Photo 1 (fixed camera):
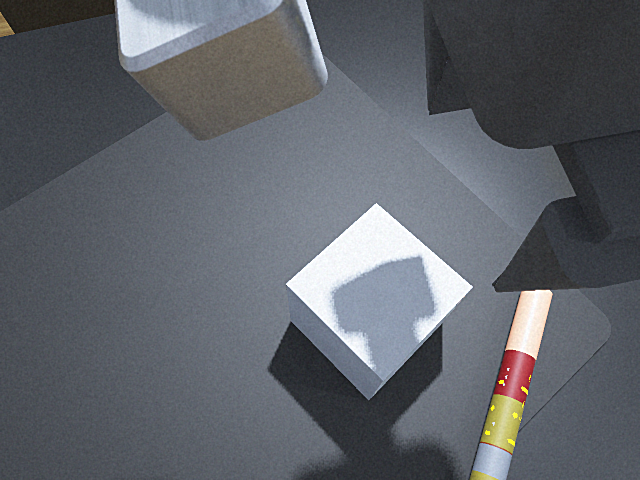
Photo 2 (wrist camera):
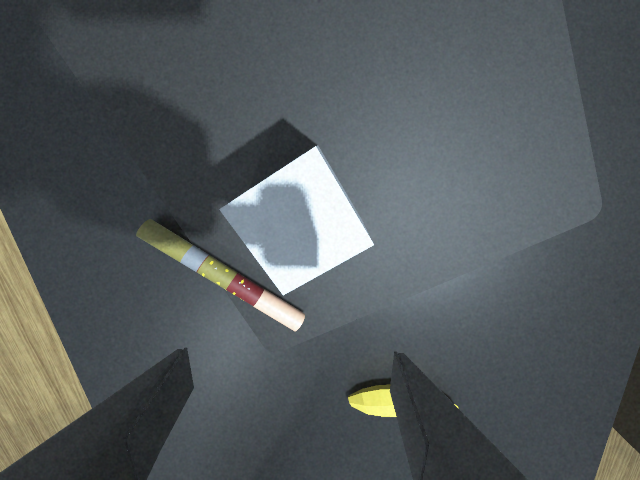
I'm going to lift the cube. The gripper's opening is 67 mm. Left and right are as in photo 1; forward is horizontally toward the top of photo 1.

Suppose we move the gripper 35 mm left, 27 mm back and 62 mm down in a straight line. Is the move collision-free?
Yes.
